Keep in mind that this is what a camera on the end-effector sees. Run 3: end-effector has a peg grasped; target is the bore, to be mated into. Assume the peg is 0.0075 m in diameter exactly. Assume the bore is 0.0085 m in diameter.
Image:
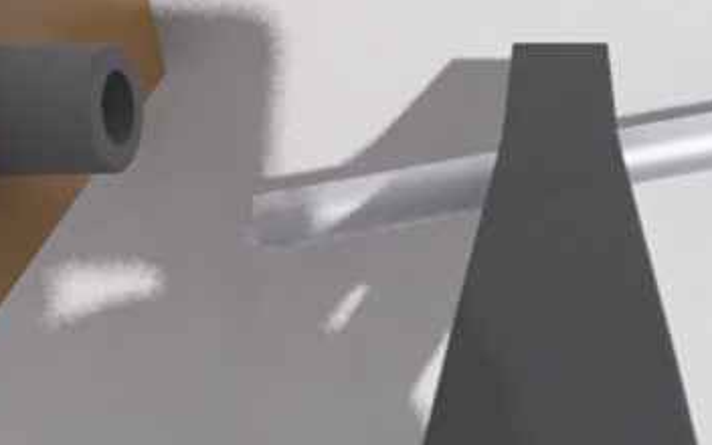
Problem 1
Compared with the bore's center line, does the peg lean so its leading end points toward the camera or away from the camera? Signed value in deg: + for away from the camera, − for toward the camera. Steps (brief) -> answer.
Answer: If it were straight, the peg would be seen about 73° from end-on
It's seen about 76° from end-on
Its back end leans 76 - 73 = 3° away from the camera, so its leading end points toward the camera
=> -3
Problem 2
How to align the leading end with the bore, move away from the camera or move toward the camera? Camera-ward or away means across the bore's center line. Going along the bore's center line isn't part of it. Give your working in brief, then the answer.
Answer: Leading end at (250, 225), bore at (118, 107)
Gap along the axis ≈ 7.7 mm
Pushed straight in, it lands at (191, 227)
Its miss has a component of 69.8 px away from the camera
Scale that way ≈ 3.26 px/mm
Offset = 69.8 / 3.26 = 21.4 mm
=> Toward
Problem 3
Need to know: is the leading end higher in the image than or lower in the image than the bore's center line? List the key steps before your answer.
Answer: Leading end at (250, 225), bore at (118, 107)
Gap along the axis ≈ 7.7 mm
Pushed straight in, it lands at (191, 227)
Its miss has a component of 120.0 px down in the image
Scale that way ≈ 8.4 px/mm
Offset = 120.0 / 8.4 = 14.3 mm
=> Lower
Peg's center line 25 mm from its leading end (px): (442, 190)
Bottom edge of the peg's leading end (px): (253, 243)
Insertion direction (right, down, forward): [-1.00, 0.02, 0.02]
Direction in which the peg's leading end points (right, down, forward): [-0.98, 0.18, -0.04]
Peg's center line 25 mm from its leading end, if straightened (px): (444, 221)
